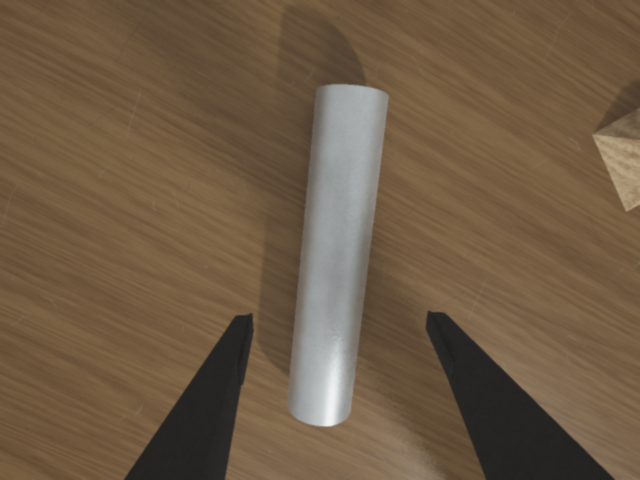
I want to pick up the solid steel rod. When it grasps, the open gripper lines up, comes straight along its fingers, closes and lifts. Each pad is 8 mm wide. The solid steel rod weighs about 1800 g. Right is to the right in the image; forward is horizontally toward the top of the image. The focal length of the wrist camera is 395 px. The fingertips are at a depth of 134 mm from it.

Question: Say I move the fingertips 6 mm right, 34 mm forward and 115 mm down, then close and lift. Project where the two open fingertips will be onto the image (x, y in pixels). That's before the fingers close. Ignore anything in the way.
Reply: (287, 201) and (383, 200)

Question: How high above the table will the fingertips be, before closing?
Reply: 6 mm

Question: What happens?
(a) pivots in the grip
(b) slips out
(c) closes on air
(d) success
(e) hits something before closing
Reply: a

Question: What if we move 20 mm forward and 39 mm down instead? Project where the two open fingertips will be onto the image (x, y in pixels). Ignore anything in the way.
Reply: (264, 243) and (401, 242)

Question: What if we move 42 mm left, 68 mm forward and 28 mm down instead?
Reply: (147, 124) and (303, 124)

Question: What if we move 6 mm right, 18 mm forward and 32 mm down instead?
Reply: (277, 250) and (419, 249)

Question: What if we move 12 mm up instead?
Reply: (247, 336) and (437, 333)

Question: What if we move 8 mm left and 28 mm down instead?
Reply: (242, 297) and (386, 295)

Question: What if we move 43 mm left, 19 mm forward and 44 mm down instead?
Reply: (167, 244) and (301, 243)

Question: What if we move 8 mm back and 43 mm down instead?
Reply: (267, 304) and (397, 302)
